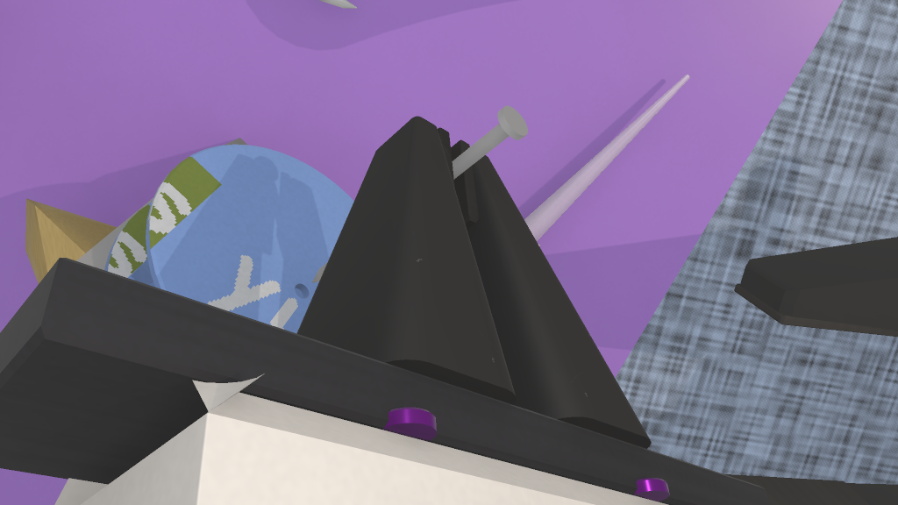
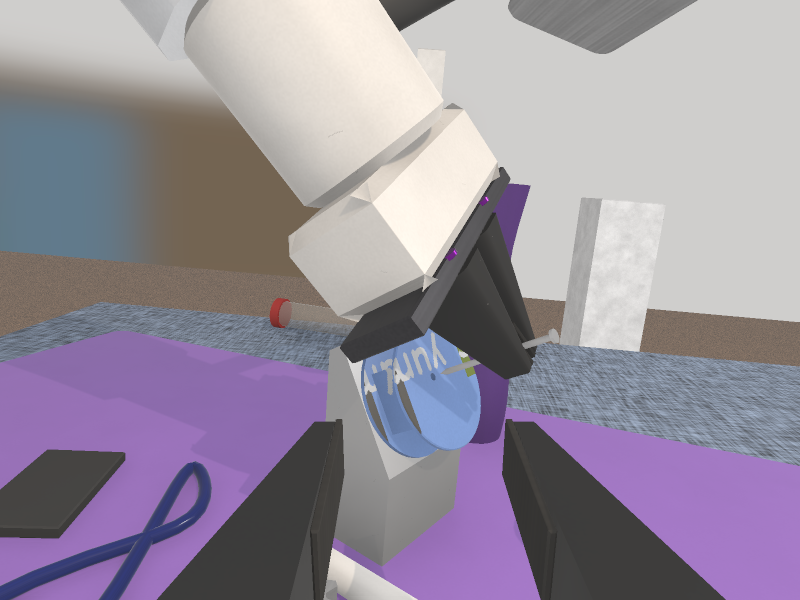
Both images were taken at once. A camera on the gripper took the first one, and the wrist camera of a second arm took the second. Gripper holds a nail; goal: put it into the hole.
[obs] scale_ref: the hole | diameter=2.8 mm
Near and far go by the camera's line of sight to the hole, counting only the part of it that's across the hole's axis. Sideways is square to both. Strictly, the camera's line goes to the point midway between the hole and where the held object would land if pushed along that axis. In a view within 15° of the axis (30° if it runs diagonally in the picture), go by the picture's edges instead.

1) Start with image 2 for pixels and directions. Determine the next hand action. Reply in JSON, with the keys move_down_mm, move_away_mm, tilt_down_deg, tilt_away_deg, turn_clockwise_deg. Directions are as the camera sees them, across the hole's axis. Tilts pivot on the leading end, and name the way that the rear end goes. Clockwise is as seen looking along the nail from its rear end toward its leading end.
{"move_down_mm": 0.2, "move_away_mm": -0.1, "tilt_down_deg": 0, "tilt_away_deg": 0, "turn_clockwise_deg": 0}
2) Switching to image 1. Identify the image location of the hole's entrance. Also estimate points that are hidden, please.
[302, 291]
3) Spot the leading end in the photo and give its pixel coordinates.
[313, 282]
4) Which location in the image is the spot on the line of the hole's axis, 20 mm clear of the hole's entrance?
[376, 231]
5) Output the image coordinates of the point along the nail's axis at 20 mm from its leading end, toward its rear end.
[390, 220]
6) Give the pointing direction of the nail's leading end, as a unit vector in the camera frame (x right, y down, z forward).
[-0.67, 0.47, 0.57]
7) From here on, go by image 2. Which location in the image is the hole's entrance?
[433, 376]
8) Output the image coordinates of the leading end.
[440, 373]
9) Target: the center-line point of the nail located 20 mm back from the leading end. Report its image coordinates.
[486, 358]
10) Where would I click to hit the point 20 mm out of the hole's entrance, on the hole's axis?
[478, 361]
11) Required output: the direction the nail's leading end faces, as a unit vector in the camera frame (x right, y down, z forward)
[-0.72, 0.34, 0.60]
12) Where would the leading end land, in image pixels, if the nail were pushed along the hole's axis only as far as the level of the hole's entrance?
[433, 376]
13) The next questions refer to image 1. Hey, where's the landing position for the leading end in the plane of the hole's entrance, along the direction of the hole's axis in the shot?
[301, 291]
